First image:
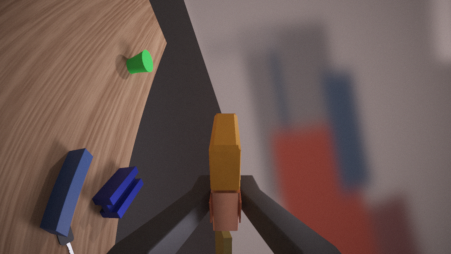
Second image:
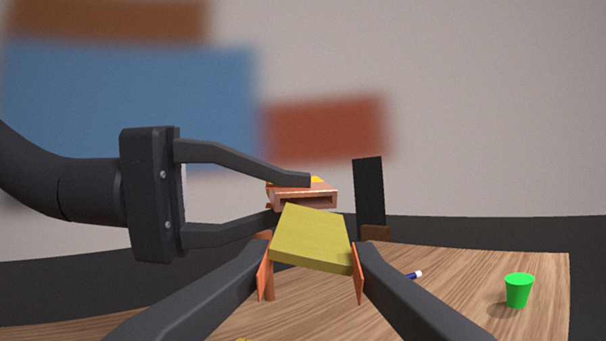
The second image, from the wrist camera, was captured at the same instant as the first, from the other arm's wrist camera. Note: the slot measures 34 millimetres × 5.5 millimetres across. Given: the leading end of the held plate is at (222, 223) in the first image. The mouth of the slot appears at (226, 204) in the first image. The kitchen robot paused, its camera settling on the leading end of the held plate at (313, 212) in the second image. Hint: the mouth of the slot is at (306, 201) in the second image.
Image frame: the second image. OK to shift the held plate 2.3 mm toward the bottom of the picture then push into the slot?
No. That move goes the wrong way. Tilt the held plate's rear end 17° to the right, pivoting on its leading end. Turn it 12° anticlockwise, as seen from its rear end. Move the held plate 2.3 mm toward the top of the picture. Then slide it straight in.
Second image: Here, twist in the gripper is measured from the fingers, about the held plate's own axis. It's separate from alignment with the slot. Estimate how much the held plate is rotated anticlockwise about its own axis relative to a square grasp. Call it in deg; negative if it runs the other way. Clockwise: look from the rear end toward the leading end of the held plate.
-12
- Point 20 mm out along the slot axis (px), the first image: (226, 227)
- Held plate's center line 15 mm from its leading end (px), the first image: (222, 242)
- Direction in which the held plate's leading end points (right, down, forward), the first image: [0.00, -0.99, -0.10]
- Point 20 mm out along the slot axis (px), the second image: (315, 210)
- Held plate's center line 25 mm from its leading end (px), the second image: (312, 228)
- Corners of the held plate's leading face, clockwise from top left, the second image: (286, 202), (342, 214), (340, 222), (284, 209)
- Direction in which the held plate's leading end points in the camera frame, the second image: [0.05, -0.18, 0.98]
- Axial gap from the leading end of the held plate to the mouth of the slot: 16.1 mm
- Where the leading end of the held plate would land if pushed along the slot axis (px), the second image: (306, 204)
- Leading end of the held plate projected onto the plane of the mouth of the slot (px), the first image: (222, 204)
